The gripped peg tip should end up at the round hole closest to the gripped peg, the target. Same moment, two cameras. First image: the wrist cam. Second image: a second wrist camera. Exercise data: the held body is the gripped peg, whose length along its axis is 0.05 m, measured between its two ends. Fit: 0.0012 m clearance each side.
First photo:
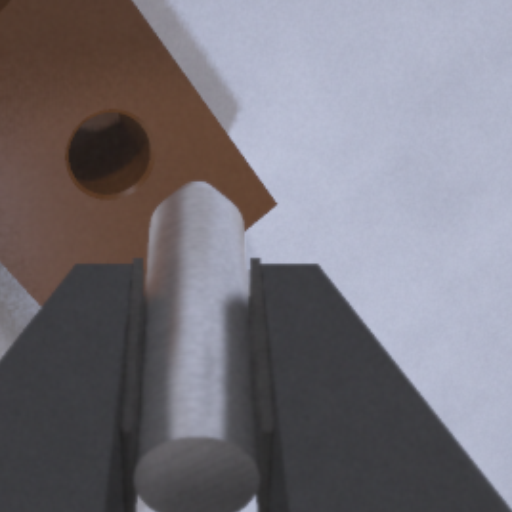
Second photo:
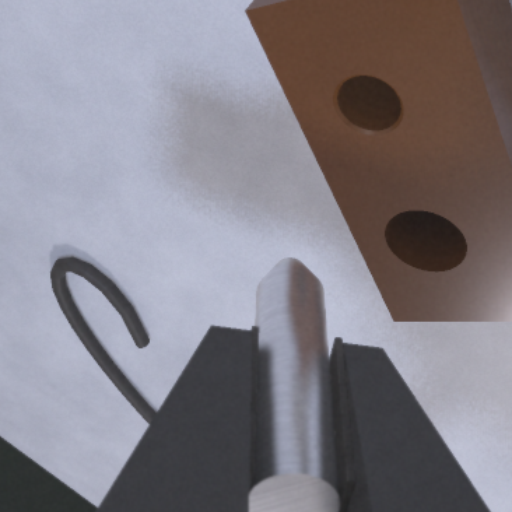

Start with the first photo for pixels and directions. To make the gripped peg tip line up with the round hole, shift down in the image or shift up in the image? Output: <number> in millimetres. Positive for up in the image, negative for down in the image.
-6
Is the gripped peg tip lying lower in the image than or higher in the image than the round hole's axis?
Higher
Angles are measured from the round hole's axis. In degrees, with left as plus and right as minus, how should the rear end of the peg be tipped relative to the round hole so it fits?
-18°
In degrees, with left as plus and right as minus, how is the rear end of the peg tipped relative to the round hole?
+18°
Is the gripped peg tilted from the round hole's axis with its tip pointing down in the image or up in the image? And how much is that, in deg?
Up, 15°
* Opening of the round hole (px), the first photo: (111, 155)
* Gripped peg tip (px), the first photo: (196, 199)
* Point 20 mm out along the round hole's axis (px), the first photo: (144, 187)
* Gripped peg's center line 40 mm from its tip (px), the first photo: (196, 410)
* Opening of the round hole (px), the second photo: (367, 105)
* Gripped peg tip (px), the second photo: (289, 269)
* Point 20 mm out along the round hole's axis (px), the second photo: (339, 162)
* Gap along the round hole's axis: 45 mm
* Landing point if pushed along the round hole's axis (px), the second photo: (362, 125)
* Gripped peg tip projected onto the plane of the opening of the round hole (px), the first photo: (109, 121)
